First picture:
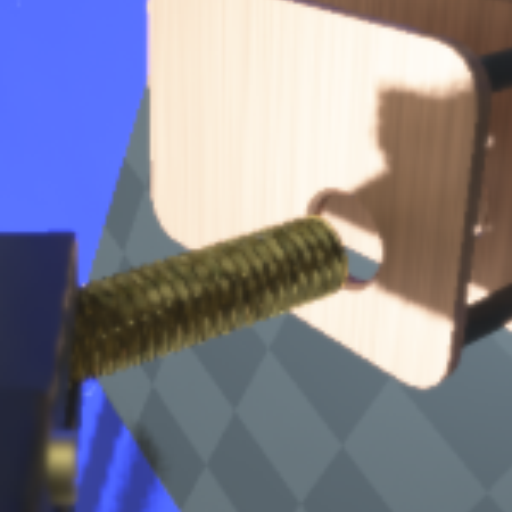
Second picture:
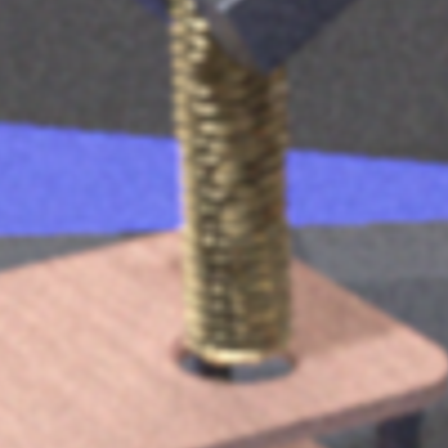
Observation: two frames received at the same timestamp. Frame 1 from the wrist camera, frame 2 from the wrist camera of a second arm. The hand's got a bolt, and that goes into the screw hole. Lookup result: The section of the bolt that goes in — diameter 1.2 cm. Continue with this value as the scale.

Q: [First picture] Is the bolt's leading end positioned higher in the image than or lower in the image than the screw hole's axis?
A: lower
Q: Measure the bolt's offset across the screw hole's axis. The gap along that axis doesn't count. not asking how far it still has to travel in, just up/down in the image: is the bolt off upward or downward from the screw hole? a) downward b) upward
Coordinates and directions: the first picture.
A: a
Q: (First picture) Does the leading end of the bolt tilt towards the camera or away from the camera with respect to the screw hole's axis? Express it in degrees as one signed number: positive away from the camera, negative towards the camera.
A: -3
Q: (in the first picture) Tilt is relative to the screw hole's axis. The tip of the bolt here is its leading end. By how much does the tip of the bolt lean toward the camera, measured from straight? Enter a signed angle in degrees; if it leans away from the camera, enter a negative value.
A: 3°
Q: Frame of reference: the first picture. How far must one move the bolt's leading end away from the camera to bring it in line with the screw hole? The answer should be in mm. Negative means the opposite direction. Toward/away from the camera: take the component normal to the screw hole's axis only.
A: -2
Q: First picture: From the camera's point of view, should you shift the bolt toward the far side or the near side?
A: The near side
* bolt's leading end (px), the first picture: (322, 254)
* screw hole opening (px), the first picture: (341, 239)
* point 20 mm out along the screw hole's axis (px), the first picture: (230, 282)
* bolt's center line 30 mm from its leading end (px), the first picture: (136, 315)
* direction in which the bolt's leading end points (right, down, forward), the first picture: [0.85, -0.22, 0.49]
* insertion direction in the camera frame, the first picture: [0.81, -0.24, 0.53]
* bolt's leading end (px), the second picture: (239, 339)
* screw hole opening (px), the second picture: (236, 353)
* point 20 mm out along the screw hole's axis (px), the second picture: (241, 189)
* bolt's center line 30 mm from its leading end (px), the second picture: (231, 90)
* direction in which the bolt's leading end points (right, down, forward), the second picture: [0.12, 0.89, 0.43]
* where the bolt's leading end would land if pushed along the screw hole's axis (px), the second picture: (238, 361)
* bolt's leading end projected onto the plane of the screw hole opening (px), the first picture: (336, 248)
